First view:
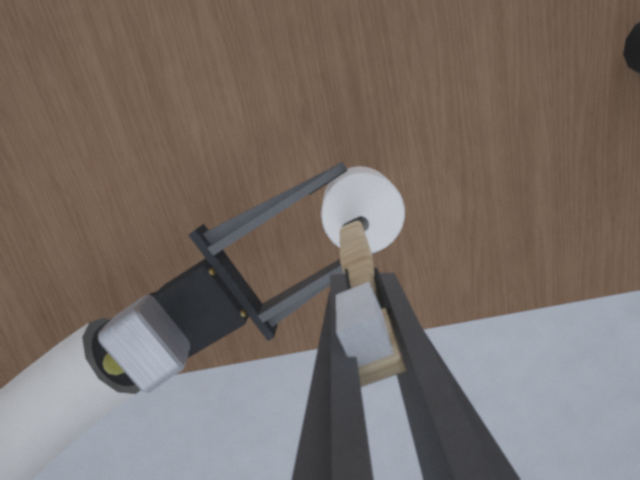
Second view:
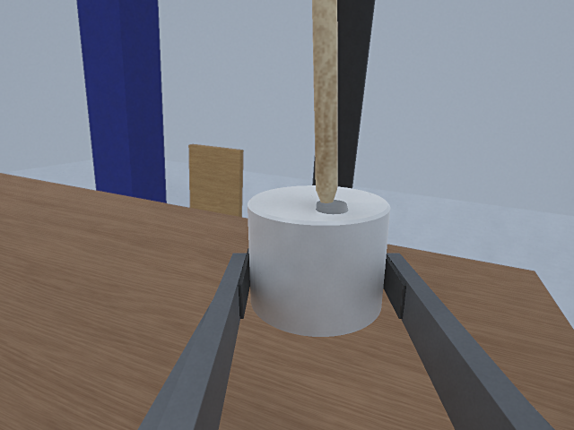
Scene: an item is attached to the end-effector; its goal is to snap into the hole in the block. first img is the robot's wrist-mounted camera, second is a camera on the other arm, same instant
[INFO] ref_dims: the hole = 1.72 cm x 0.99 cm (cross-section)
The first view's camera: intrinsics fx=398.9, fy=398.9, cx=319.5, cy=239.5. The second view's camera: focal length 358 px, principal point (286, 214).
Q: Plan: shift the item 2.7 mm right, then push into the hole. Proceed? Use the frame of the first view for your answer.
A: Not yet. Swing the item's rear end 3° toward the bottom of the picture, pivoting on its leading end. Twist it 3° counterclockwise, as seen from its rear end. Then make that move, and guide it straight in.
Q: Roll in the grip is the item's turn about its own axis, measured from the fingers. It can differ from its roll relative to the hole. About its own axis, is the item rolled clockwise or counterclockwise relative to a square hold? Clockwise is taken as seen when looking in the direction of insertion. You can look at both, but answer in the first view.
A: counterclockwise
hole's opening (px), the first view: (355, 227)
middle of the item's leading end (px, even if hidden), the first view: (350, 227)
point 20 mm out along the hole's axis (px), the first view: (357, 236)
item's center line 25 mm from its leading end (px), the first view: (352, 237)
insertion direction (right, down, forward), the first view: [0.03, -0.27, 0.96]
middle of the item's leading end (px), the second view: (327, 199)
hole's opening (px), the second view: (331, 206)
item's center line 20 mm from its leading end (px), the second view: (326, 133)
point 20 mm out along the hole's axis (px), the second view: (334, 142)
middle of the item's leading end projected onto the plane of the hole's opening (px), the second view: (326, 208)
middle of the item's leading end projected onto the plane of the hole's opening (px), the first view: (350, 226)
